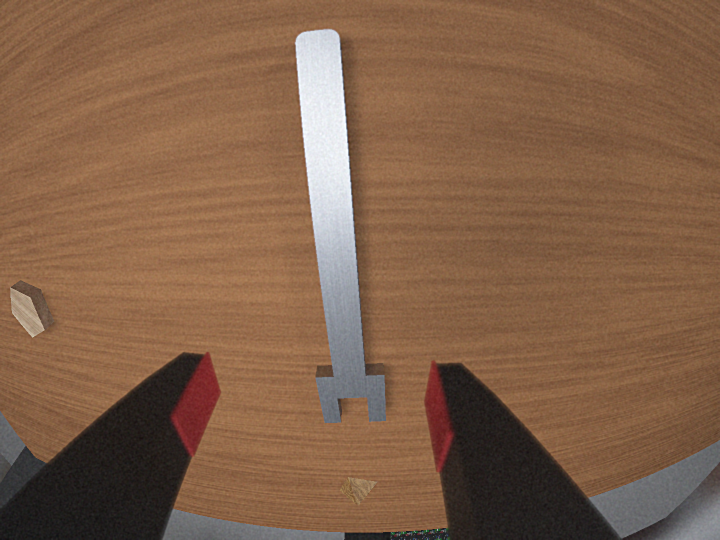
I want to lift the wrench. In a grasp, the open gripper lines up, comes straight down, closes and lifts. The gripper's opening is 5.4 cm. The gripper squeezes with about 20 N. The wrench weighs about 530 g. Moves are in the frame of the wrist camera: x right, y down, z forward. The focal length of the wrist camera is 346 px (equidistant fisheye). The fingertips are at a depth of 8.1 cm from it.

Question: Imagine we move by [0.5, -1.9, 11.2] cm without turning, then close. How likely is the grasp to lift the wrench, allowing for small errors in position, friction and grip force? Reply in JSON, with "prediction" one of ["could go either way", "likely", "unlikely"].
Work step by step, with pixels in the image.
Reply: Open fingertips: [302, 283] and [398, 285]
Their height above the table: 0.7 cm
Way in: clear.
The fingers overlap it by 0.5 cm from their tips.
Width at the pads: 2.0 cm
Once gripped, the pads press on it head-on.
Weight: about 530 g
Center of mass: [340, 284], 0.0 cm horizontally from the middle of where it's gripped
The pads can hold that.
Answer: {"prediction": "likely"}

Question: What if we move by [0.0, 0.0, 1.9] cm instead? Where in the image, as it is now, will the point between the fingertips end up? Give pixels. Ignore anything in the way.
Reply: [325, 361]

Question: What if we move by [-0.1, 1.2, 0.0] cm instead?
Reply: [314, 425]
